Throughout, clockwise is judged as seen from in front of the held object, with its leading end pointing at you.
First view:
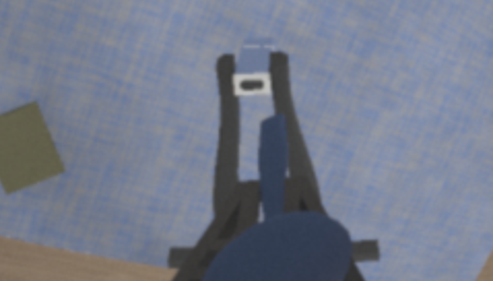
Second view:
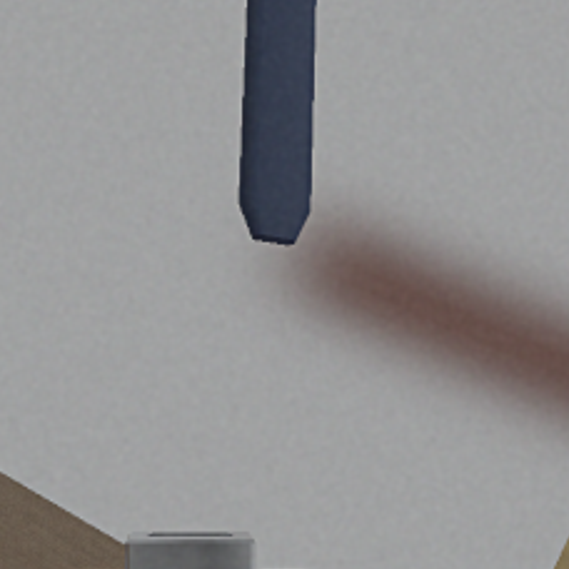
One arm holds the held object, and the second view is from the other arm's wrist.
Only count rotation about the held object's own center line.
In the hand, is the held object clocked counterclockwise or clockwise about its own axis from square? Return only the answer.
Clockwise
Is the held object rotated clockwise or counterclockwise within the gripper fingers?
Clockwise
